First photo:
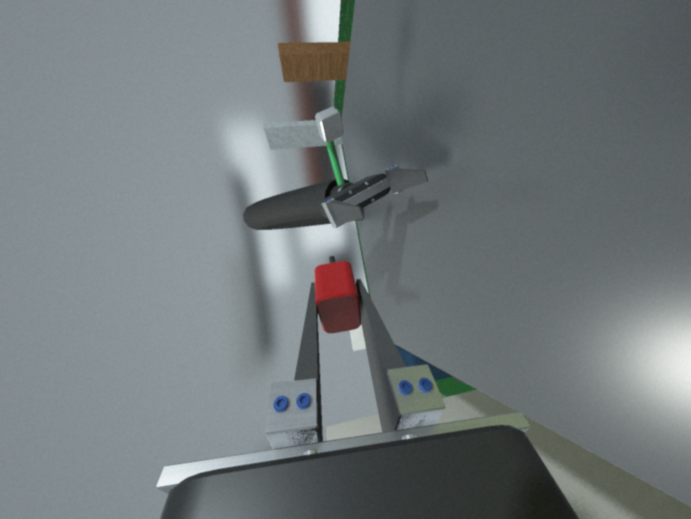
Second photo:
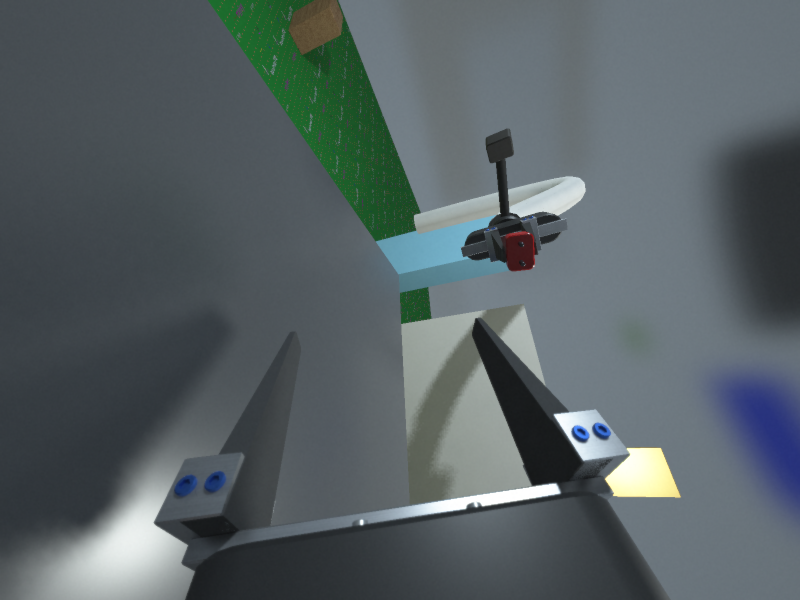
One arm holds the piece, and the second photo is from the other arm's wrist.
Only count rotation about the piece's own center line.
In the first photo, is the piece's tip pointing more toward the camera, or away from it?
Away
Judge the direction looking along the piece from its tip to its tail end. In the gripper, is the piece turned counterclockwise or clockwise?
Clockwise
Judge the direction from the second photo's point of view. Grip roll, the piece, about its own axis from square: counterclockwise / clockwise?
Clockwise
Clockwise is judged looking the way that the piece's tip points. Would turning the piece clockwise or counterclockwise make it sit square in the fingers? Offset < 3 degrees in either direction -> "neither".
Clockwise
